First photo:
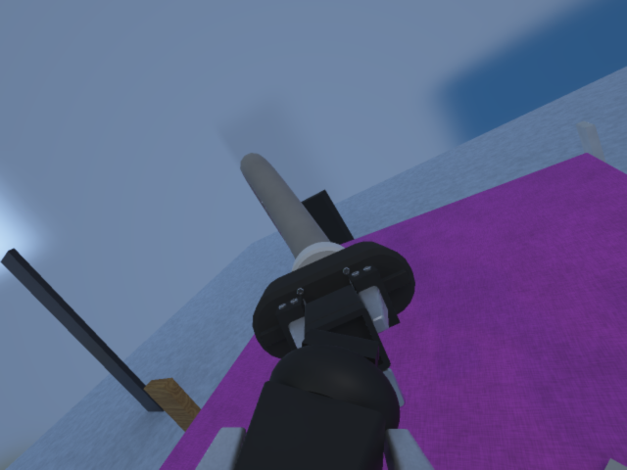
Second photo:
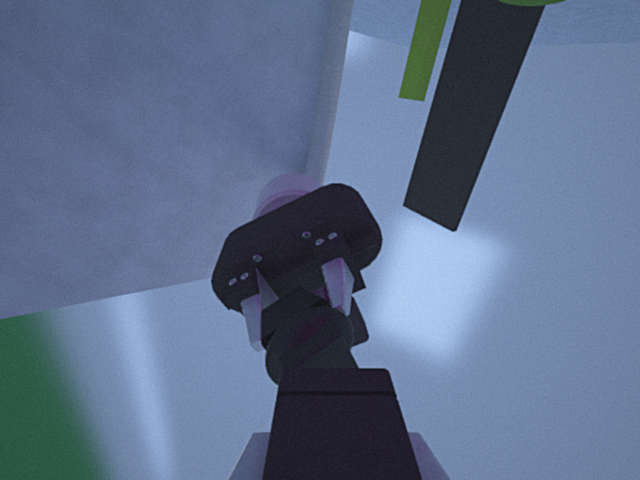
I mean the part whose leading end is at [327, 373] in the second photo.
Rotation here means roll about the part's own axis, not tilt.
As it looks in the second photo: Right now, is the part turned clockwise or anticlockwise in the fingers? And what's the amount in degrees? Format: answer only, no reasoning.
Clockwise, 3.4°
